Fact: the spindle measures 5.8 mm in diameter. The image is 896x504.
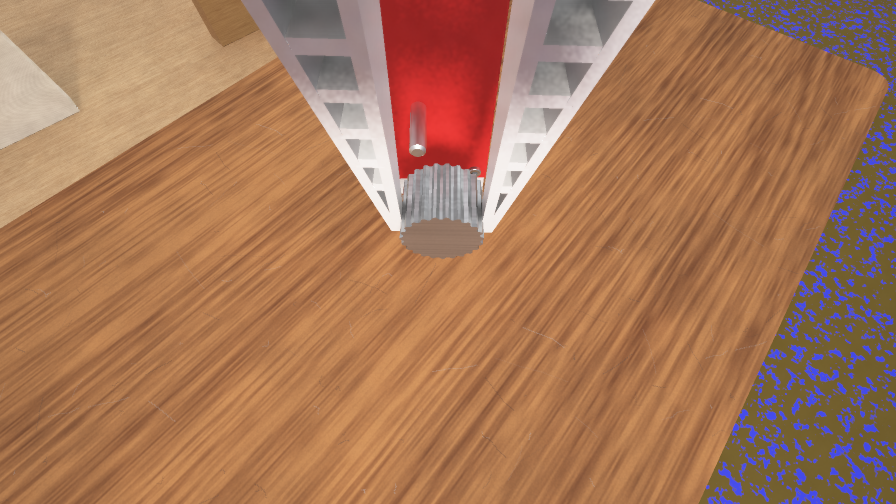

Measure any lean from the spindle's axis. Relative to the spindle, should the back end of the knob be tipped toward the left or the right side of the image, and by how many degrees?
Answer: Toward the right side, 2 degrees
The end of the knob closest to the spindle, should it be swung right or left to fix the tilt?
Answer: It should be swung left.
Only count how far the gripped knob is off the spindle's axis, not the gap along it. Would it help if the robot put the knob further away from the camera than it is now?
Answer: No
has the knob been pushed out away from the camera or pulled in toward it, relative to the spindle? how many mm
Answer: pushed out away from the camera, 2.5 mm
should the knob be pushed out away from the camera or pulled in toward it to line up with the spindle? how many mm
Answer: pulled in toward the camera, 2.5 mm
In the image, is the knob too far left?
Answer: No
